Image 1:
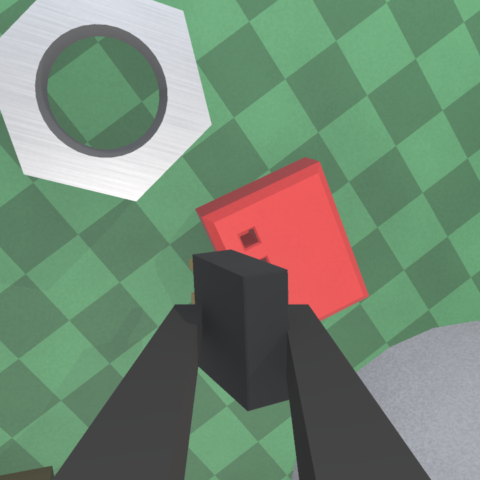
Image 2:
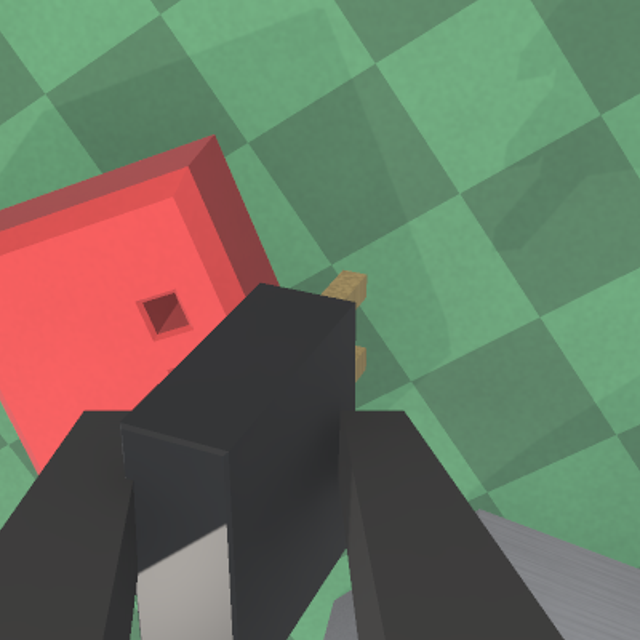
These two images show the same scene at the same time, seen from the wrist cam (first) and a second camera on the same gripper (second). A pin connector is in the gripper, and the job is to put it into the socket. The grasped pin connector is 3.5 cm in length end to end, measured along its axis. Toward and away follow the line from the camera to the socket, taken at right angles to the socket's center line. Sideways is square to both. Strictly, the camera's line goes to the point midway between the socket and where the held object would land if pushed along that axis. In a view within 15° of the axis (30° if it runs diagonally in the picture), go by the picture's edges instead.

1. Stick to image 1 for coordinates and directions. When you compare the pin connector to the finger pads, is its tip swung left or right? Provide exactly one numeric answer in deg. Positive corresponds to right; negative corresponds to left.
-27

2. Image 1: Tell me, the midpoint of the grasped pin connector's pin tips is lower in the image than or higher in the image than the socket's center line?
Lower

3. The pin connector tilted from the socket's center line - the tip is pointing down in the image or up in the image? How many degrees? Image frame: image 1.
Down, 5°

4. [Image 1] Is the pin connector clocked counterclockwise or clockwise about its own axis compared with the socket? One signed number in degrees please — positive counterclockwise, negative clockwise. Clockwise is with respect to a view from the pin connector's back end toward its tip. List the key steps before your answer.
Across its tip, its midline runs from [194, 258] to [198, 333]
Matched to the socket, that would run from [179, 263] to [211, 328]
So it's rolled about 23° clockwise
Final answer: -23
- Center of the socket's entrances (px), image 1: [262, 267]
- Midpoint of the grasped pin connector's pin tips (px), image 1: [196, 296]
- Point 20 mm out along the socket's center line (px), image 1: [287, 295]
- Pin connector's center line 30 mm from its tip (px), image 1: [256, 333]
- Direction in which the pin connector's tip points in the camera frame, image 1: [-0.45, -0.15, 0.88]
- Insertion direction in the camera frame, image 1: [-0.22, -0.25, 0.94]
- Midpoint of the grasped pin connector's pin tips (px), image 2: [354, 356]
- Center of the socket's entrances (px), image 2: [196, 383]
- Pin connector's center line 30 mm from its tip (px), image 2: [209, 538]
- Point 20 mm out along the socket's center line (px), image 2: [138, 489]
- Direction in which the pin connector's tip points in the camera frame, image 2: [0.45, -0.43, 0.78]
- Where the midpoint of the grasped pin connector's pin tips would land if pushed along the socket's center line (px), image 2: [356, 350]
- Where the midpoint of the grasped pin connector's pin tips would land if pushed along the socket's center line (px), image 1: [195, 295]
